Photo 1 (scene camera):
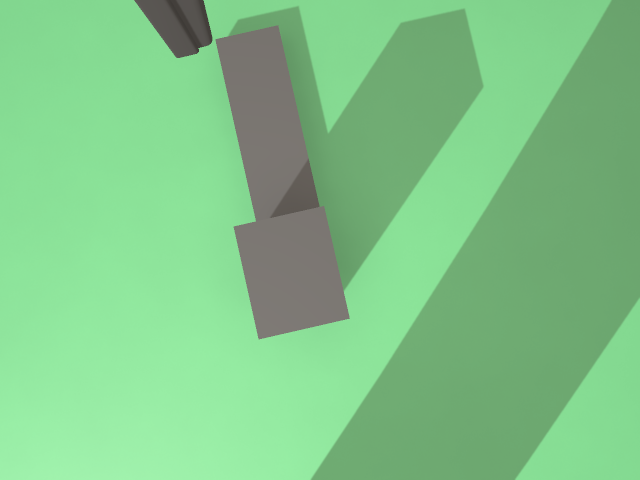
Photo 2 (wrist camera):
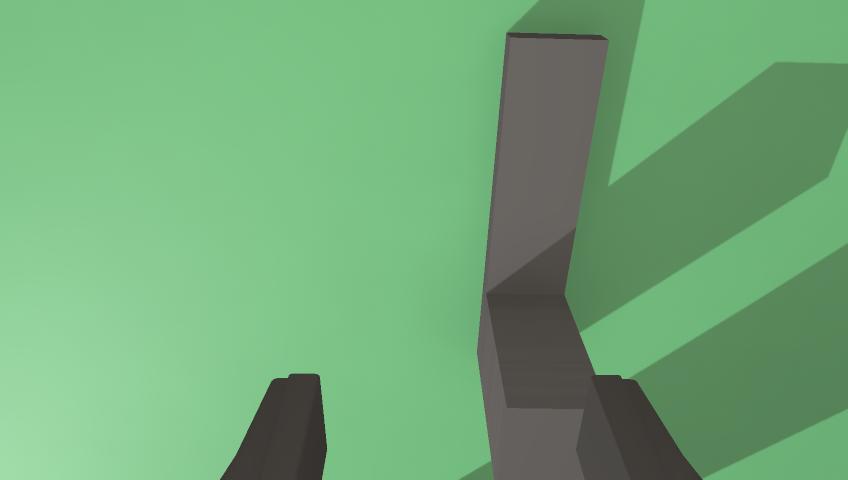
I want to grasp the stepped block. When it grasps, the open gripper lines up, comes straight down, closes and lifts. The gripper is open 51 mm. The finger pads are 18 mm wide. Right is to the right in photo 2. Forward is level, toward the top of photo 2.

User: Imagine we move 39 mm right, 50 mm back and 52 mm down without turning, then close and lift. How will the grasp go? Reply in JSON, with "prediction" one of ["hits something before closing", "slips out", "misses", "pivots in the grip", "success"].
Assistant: {"prediction": "success"}

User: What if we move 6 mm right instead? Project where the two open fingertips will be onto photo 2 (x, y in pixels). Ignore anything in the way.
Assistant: (356, 412) and (614, 413)
